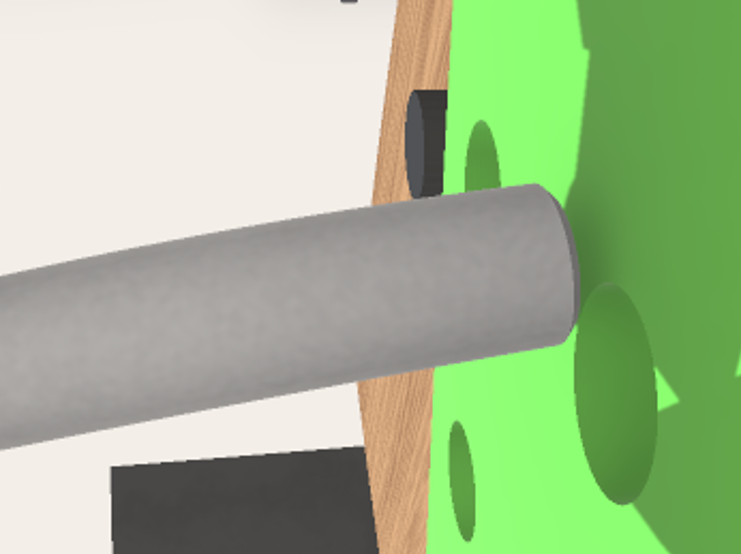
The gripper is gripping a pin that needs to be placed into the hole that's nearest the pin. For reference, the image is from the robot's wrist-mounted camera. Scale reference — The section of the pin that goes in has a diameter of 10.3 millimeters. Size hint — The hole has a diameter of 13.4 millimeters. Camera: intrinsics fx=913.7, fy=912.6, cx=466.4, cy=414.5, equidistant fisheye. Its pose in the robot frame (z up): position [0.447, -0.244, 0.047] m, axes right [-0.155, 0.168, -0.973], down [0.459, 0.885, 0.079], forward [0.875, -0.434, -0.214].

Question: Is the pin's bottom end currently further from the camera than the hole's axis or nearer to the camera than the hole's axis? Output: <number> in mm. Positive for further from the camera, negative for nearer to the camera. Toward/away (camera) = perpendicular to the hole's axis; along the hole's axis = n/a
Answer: 3.4

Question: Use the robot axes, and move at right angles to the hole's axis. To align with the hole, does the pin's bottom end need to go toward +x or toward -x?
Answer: +x

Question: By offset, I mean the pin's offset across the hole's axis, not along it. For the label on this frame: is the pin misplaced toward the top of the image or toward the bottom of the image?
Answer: Top

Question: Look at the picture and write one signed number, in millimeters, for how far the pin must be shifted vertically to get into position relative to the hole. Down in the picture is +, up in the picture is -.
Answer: +8.2 mm

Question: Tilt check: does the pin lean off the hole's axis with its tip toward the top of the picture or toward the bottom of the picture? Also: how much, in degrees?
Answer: up, 6°

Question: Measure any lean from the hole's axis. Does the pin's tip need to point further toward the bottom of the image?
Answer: Yes

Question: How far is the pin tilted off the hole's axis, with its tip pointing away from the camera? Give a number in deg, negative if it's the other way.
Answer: -1

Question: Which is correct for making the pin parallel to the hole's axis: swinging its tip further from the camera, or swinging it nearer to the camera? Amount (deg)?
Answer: further, 1°

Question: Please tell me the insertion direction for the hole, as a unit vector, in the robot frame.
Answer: [0.00, 0.00, -1.00]

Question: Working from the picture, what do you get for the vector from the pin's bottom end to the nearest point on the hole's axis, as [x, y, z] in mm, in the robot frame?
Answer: [1.4, 8.8, 0.0]
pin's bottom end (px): (554, 263)
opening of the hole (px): (611, 394)
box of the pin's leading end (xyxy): [531, 192, 580, 332]
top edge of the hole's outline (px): (604, 282)
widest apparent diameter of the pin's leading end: 141 px
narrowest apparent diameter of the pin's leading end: 44 px
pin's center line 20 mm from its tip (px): (234, 316)
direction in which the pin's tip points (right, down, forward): [0.96, -0.19, 0.19]
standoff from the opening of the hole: 1.9 mm
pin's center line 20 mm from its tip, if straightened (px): (229, 280)
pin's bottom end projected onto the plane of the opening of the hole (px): (583, 262)
